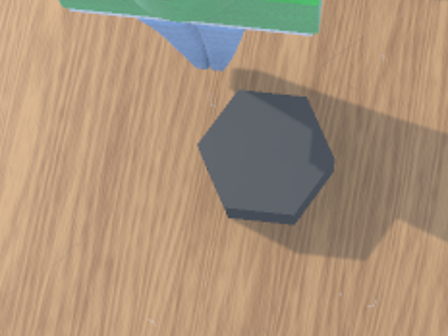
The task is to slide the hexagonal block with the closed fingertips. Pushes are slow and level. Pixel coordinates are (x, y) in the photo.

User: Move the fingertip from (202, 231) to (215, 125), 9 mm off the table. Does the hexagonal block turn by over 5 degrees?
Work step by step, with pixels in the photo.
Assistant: In the photo, it goes mostly up.
The center of mass is at (266, 158).
The push's line passes left of the center of mass.
Pushing up, left of the center of mass, turns it clockwise.
Answer: Yes.
